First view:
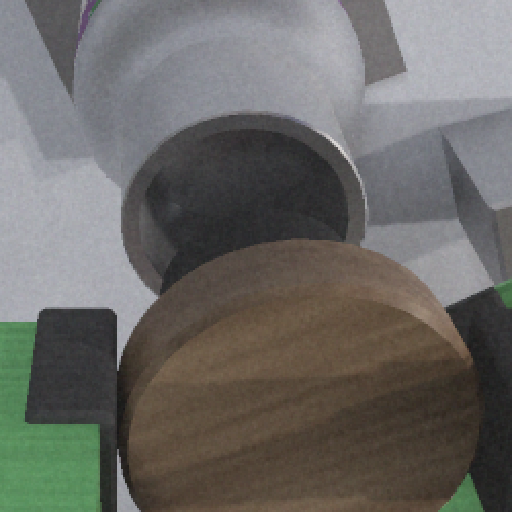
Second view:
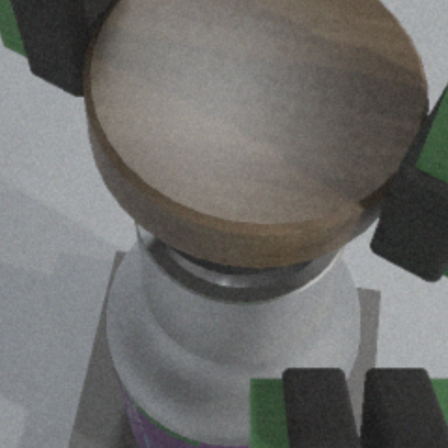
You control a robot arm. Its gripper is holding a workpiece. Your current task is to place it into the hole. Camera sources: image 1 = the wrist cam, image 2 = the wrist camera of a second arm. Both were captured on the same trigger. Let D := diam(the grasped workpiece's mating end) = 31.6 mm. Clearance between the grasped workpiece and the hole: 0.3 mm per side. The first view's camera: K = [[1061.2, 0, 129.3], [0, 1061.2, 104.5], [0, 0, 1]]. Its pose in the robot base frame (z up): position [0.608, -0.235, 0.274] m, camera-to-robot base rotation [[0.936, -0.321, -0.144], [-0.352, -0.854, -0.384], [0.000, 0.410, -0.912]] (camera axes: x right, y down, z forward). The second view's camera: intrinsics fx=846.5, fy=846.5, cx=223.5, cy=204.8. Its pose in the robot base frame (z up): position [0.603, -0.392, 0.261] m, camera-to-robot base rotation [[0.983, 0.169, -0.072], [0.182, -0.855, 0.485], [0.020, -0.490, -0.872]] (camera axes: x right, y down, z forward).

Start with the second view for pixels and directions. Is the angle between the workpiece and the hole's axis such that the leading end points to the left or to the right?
Left
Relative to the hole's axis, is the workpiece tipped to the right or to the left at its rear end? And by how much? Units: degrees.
3.2° right
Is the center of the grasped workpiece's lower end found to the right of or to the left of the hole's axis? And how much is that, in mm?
1 mm left
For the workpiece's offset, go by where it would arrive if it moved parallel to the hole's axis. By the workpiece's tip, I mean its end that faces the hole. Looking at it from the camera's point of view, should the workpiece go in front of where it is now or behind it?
behind
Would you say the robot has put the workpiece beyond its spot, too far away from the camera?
No
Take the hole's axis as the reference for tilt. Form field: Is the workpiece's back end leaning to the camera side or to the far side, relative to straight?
The back end leans 1.5° to the camera side.
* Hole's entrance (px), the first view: (243, 223)
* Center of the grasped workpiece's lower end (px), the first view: (260, 297)
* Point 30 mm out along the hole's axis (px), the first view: (266, 343)
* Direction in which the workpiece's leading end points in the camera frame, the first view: [-0.06, -0.41, 0.91]
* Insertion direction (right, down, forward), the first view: [0.00, -0.41, 0.91]
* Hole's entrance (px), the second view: (242, 202)
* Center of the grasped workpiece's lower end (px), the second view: (237, 189)
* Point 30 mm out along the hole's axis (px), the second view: (251, 99)
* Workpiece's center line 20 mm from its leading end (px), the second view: (250, 119)
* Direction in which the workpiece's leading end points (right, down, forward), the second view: [-0.07, 0.46, 0.88]
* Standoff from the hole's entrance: 13 mm
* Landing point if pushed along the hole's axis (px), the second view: (235, 227)
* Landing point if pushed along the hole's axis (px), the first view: (251, 250)
